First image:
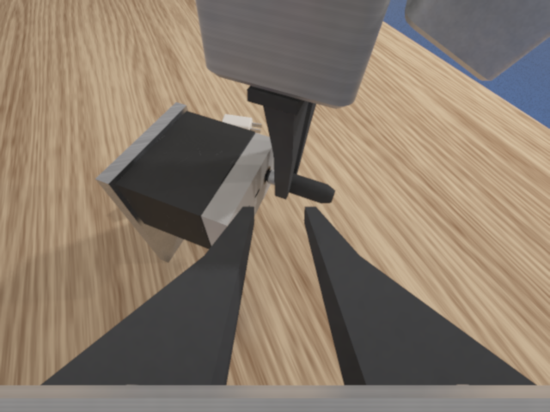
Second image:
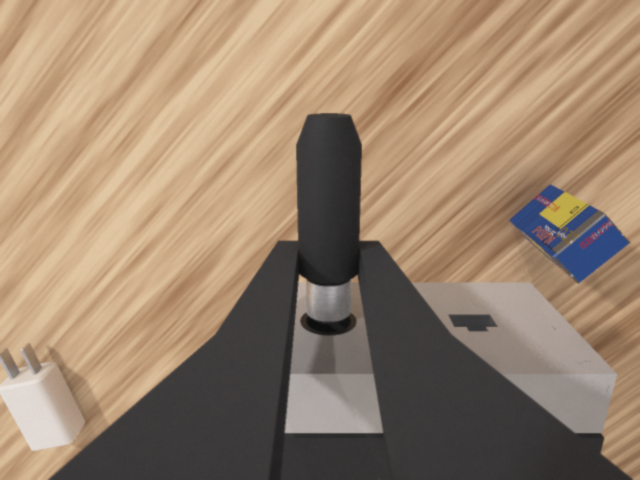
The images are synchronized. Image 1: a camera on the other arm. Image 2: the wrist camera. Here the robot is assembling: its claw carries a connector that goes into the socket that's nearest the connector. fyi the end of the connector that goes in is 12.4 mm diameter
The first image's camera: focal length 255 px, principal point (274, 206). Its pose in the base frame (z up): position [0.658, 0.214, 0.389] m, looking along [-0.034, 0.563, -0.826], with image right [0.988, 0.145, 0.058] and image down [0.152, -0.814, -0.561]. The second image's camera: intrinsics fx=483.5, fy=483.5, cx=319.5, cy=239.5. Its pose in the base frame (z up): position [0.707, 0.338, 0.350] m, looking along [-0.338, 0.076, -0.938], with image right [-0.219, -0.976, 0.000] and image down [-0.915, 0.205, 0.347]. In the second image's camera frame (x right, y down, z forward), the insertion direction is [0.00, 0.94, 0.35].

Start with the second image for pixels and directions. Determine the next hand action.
It's lined up and straight, so push it straight in.
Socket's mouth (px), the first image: (267, 175)
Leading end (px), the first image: (268, 175)
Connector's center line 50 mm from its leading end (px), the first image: (327, 194)
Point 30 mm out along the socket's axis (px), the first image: (301, 186)
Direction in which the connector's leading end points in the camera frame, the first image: [-0.93, -0.32, 0.16]
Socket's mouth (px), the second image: (328, 320)
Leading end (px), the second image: (328, 316)
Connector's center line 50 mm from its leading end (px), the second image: (329, 134)
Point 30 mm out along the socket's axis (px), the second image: (329, 218)
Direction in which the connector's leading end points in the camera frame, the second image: [0.00, 0.94, 0.35]
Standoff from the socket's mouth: 1.4 mm
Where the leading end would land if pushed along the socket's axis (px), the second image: (328, 320)
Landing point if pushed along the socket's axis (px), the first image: (267, 175)
